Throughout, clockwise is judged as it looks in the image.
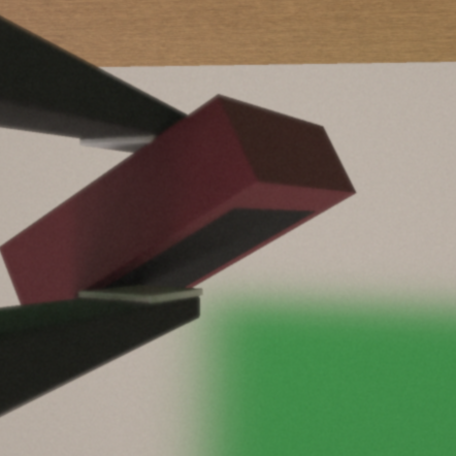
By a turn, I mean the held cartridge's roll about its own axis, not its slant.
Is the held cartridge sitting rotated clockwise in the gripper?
No
